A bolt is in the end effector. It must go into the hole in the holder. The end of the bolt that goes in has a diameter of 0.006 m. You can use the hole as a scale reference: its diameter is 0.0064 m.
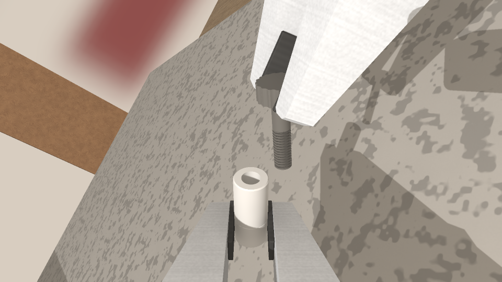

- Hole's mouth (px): x=250, y=177
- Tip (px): x=283, y=165
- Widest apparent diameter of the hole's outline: 19 px
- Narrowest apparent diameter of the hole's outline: 13 px
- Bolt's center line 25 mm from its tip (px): x=280, y=96
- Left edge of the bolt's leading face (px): x=274, y=165
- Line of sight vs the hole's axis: 48°
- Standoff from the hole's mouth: 2 mm
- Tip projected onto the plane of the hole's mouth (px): x=282, y=169

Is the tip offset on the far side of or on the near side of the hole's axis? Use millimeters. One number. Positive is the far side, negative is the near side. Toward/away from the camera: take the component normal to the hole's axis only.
5

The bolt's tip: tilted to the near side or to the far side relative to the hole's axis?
Near side

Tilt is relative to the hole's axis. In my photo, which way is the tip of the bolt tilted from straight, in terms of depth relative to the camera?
Toward the camera

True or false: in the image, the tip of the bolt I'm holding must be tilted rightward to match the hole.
False

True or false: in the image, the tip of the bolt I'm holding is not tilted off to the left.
True
